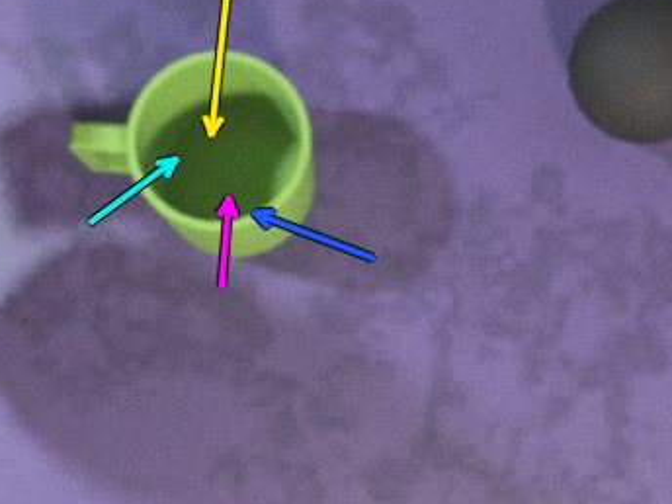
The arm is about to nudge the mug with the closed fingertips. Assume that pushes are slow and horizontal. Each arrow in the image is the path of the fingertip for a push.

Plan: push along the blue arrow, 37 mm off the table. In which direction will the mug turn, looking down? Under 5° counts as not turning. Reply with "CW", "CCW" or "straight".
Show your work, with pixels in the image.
The push goes from [372, 257] to [255, 213].
In the image, it goes mostly left.
The center of mass is at [216, 162].
The push's line passes below the center of mass.
Pushing left, below the center of mass, turns it clockwise.
Answer: CW
